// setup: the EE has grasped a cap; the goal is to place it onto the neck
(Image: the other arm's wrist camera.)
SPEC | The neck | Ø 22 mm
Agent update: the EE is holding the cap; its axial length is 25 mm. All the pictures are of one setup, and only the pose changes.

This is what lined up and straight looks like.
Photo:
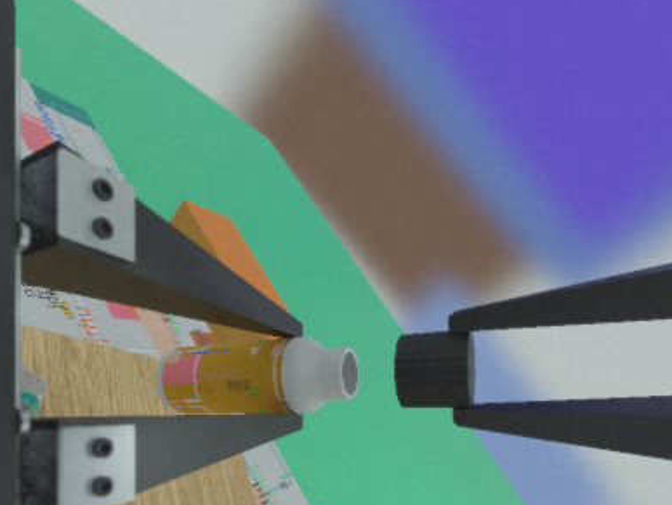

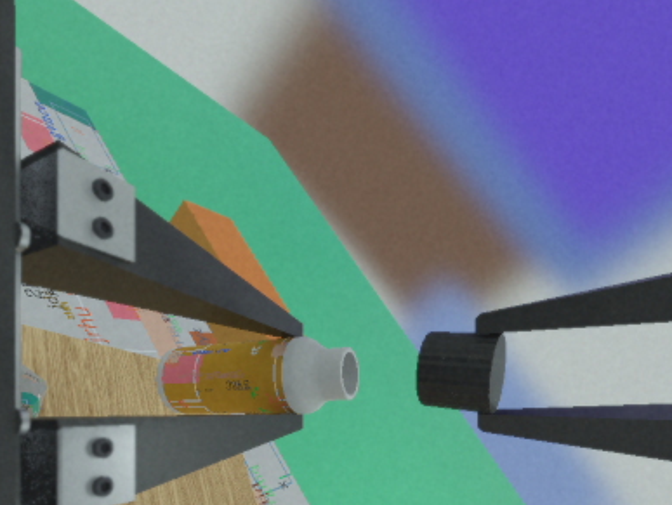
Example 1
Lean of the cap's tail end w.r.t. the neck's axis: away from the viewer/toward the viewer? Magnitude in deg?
toward, 7 degrees
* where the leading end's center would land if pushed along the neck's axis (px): (352, 372)

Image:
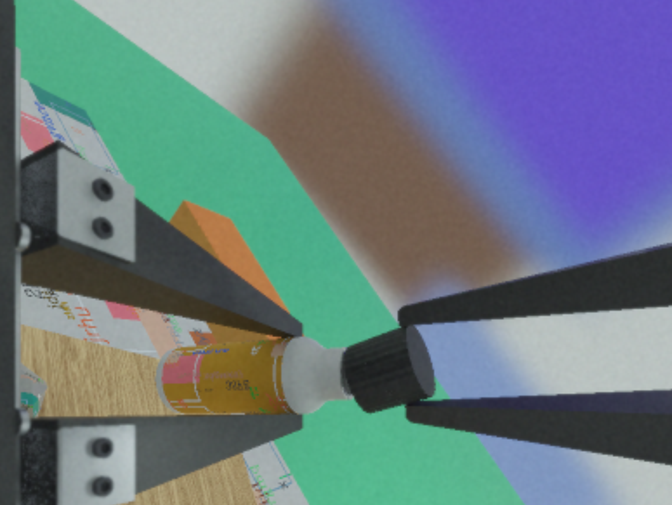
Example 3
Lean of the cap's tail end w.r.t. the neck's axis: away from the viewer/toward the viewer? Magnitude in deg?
toward, 4 degrees
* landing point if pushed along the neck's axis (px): (348, 379)

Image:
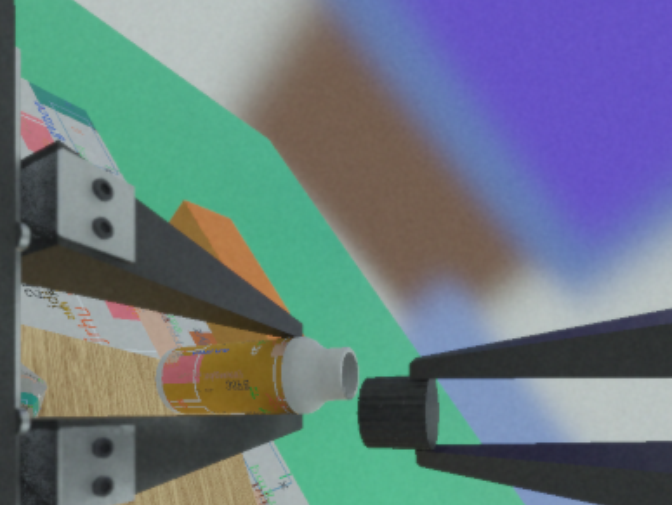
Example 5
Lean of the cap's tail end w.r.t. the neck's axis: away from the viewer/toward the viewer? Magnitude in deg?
0 degrees
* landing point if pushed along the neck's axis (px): (349, 412)

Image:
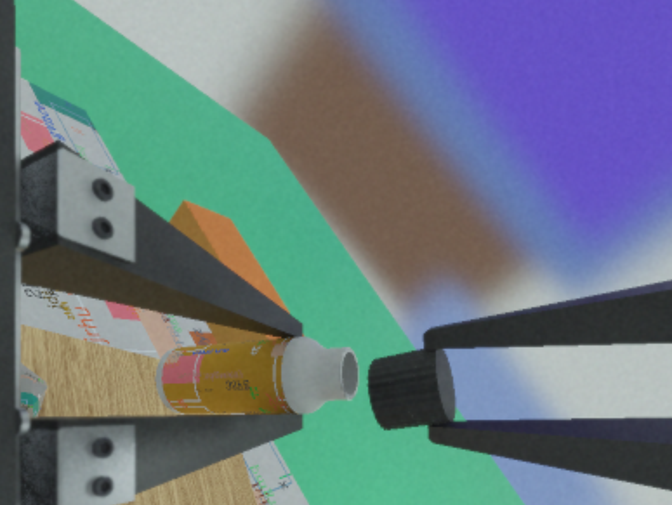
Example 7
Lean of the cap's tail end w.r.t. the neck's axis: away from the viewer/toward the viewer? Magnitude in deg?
toward, 3 degrees
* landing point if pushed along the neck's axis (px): (348, 395)

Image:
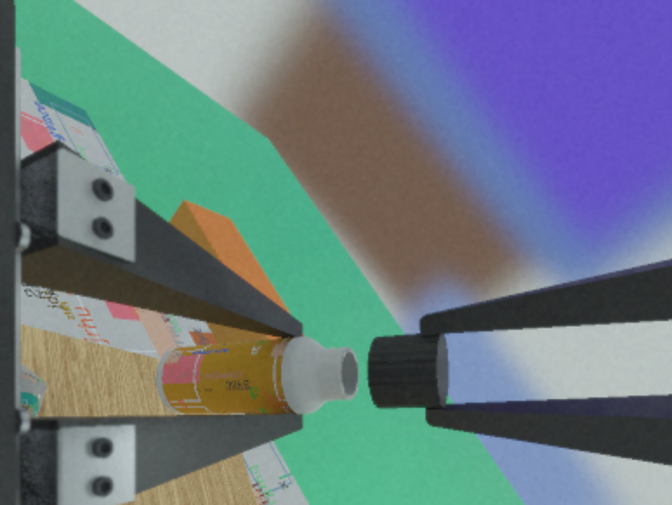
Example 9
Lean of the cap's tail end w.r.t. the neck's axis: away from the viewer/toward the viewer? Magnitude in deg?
0 degrees
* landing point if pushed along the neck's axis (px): (350, 373)

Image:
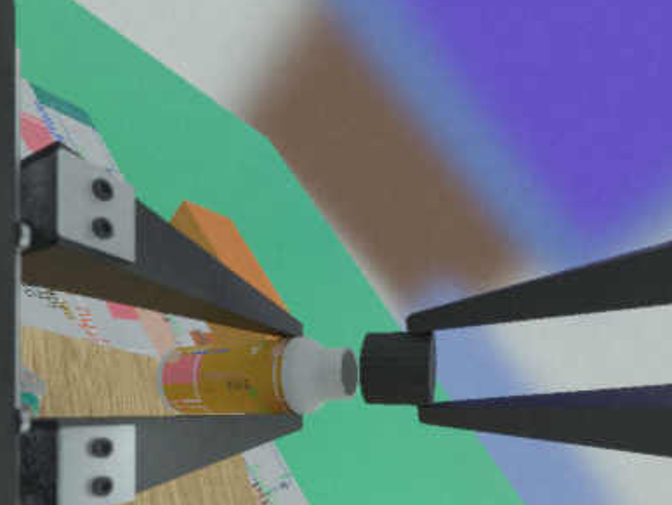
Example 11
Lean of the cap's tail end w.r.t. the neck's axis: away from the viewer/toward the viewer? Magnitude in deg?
away, 4 degrees
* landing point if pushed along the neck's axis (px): (349, 369)

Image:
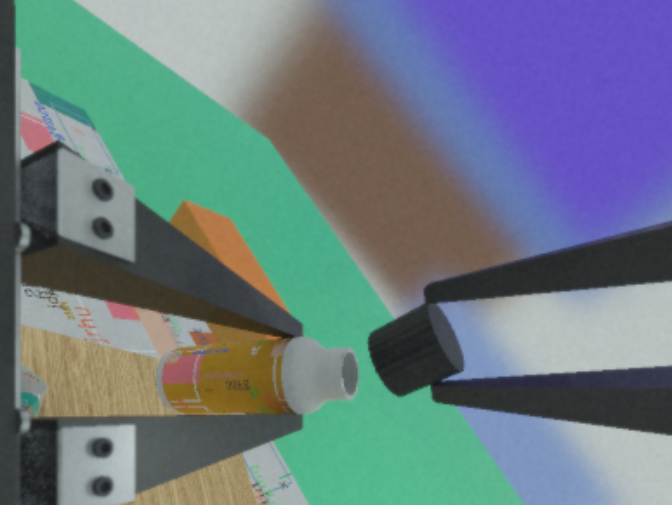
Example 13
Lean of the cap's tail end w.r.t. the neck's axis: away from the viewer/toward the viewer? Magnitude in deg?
toward, 7 degrees
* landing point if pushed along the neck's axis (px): (350, 365)
